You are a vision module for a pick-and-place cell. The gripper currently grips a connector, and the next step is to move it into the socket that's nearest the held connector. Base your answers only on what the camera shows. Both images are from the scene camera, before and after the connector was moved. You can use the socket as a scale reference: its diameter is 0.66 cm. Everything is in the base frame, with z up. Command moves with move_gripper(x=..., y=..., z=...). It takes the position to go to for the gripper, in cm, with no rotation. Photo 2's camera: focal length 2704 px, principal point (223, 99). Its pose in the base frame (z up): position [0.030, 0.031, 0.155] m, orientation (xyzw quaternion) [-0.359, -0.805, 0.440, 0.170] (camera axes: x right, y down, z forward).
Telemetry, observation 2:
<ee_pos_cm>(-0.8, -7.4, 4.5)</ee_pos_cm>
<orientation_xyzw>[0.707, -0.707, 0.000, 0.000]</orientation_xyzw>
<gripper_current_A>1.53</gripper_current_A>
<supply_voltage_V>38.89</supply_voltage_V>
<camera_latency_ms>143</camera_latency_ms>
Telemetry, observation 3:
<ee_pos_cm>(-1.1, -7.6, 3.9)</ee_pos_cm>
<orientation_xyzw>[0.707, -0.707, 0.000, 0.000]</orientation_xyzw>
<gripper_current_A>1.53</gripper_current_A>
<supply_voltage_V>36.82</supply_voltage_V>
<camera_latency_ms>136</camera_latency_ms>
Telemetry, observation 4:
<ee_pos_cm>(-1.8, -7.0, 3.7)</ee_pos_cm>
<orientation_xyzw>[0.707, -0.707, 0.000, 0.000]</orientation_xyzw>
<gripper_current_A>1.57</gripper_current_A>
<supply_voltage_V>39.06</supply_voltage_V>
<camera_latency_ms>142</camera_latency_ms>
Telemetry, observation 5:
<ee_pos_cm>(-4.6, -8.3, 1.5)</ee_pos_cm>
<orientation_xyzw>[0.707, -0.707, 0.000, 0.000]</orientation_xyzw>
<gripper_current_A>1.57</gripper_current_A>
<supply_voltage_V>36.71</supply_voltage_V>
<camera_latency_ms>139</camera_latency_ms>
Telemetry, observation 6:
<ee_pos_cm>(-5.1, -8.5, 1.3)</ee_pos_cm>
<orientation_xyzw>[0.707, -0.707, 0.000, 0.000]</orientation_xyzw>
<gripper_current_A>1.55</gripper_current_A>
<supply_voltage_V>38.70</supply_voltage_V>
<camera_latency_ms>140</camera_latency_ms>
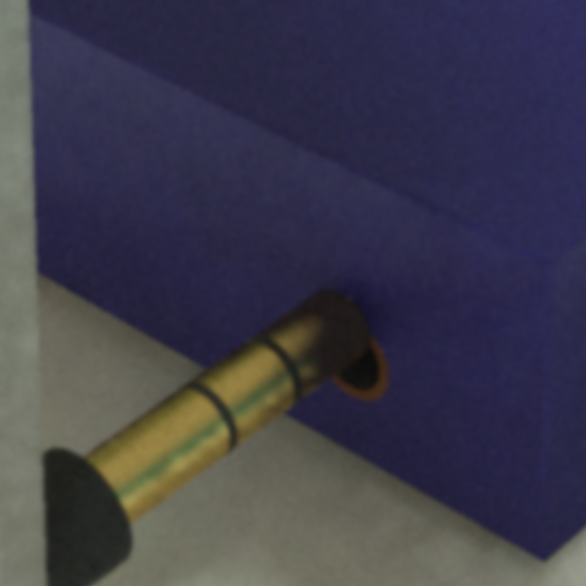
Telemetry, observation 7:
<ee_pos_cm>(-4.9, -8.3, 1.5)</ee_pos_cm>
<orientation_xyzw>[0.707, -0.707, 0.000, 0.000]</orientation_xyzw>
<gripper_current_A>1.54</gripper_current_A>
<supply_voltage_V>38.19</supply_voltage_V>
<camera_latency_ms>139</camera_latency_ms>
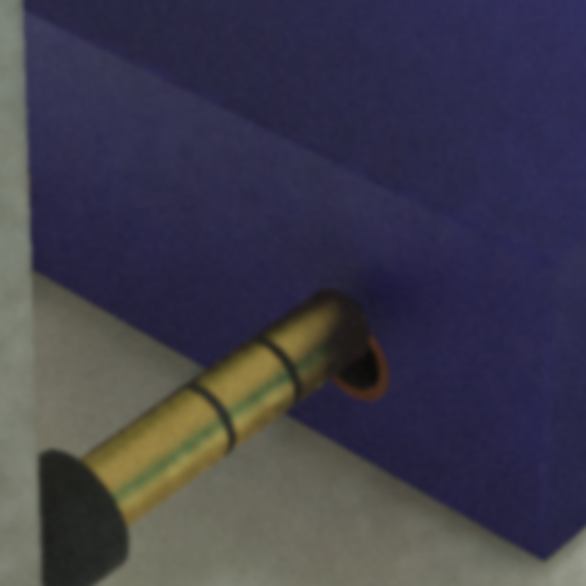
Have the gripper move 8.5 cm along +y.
move_gripper(x=-4.9, y=0.2, z=1.5)
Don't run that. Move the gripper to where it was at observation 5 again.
move_gripper(x=-4.6, y=-8.3, z=1.5)
